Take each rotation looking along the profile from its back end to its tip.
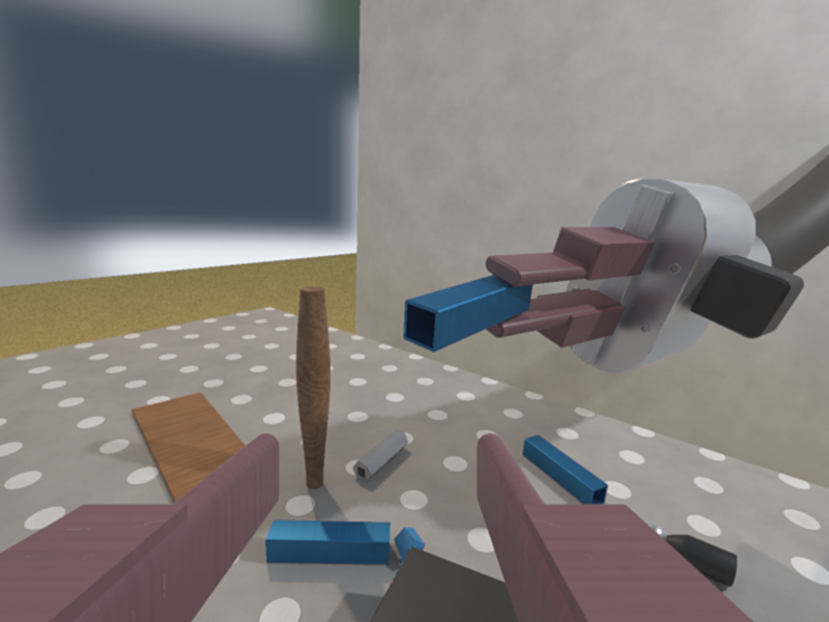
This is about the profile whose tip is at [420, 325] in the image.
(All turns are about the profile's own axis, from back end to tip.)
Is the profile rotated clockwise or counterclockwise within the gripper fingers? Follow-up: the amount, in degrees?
Clockwise, 10.0 degrees
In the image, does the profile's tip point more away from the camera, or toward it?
Toward
